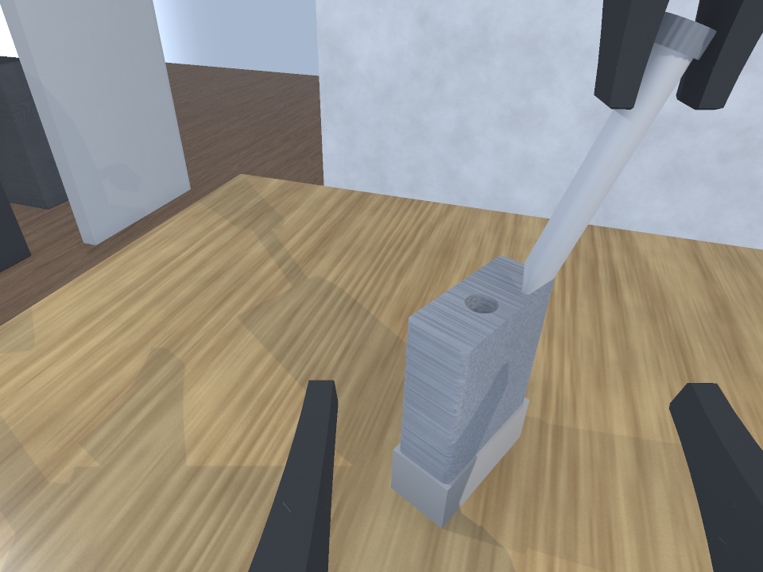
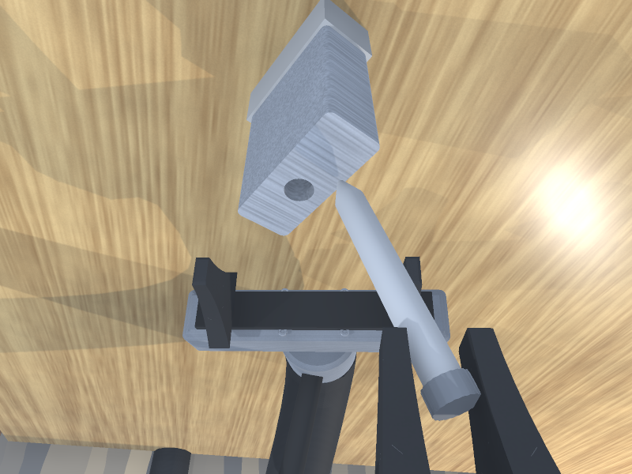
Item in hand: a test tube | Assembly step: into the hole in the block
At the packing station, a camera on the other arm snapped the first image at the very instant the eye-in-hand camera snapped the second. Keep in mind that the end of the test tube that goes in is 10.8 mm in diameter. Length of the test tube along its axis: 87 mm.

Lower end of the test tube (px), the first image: (525,292)
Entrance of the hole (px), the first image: (481,303)
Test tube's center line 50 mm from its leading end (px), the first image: (606,158)
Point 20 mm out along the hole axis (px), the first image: (489,252)
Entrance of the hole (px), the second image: (299,190)
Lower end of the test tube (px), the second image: (340,182)
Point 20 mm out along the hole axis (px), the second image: (297,229)
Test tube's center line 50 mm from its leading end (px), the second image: (396,289)
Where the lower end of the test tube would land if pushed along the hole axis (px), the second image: (340,179)
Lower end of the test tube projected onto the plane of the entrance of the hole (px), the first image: (524,297)
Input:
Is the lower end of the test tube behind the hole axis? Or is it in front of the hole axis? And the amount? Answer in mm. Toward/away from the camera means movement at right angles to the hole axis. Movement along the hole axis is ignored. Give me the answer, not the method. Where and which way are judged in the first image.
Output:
Behind, 8.7 mm
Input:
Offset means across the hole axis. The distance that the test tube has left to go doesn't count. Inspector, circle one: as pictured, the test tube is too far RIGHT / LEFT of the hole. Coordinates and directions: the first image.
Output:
Right
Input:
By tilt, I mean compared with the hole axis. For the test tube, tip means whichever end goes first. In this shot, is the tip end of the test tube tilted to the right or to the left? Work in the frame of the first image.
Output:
It's tilted to the left.
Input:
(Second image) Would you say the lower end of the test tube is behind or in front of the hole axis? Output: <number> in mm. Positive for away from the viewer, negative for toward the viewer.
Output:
-5.1
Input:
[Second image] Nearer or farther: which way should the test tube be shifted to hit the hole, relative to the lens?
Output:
Farther
